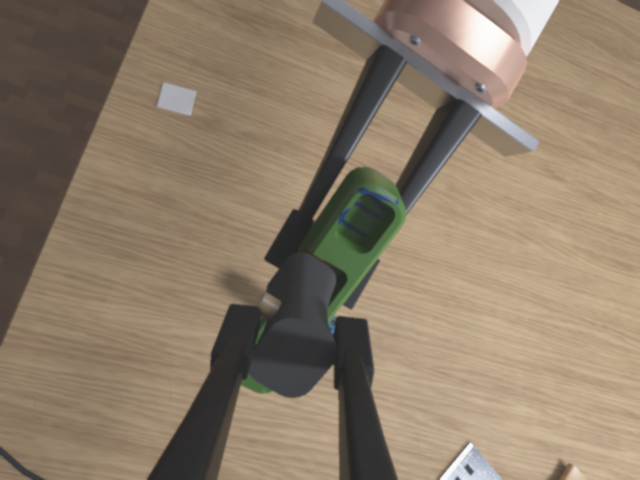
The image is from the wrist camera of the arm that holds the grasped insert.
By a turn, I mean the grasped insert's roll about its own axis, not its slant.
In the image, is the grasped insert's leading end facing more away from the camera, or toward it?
Away

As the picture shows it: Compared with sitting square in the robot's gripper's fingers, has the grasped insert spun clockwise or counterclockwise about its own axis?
Clockwise

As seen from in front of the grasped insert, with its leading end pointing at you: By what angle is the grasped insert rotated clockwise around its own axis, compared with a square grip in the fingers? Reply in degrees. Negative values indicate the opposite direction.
-29

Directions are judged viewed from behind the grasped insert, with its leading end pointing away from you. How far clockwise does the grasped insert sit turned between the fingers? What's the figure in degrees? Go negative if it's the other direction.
29

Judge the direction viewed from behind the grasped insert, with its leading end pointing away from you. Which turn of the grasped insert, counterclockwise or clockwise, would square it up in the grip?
Counterclockwise
